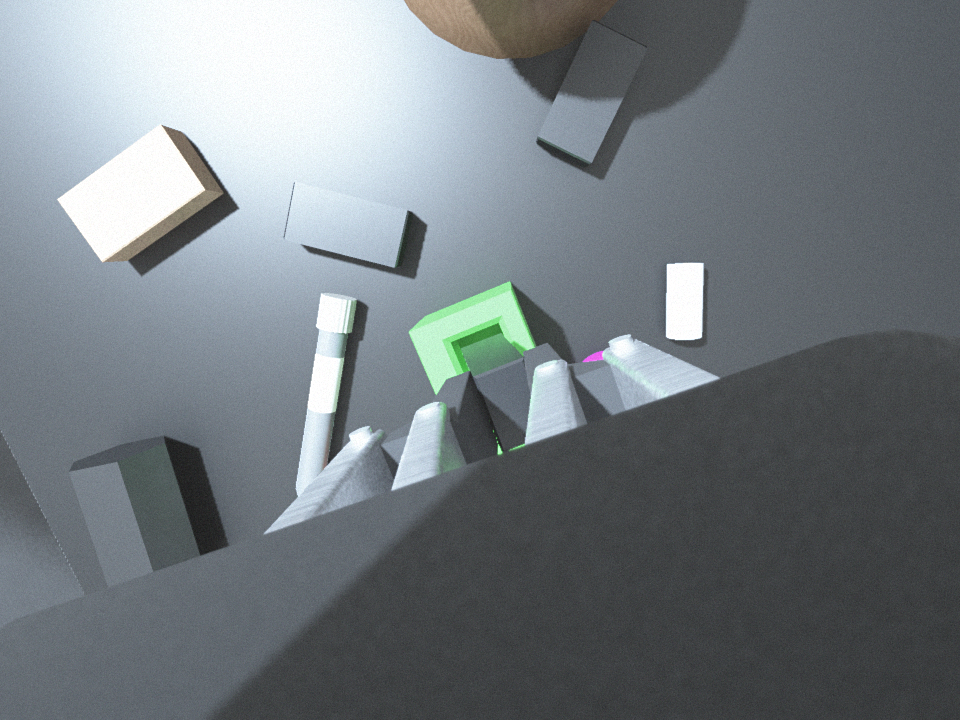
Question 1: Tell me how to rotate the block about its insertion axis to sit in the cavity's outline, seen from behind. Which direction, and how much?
Counterclockwise, 2 degrees

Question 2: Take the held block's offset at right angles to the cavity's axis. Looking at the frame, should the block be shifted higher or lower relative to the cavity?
Lower

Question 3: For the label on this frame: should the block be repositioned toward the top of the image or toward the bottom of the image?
Bottom

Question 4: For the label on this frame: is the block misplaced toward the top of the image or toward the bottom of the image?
Top

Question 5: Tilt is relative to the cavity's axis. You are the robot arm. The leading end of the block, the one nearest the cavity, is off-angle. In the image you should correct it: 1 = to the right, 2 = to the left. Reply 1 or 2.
1

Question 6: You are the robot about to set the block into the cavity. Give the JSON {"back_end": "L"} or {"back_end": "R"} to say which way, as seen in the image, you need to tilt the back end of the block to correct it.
{"back_end": "L"}

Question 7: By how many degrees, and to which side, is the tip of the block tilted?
8° to the left

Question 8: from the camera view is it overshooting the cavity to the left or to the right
to the right

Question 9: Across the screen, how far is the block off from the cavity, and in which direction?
1.3 mm to the right
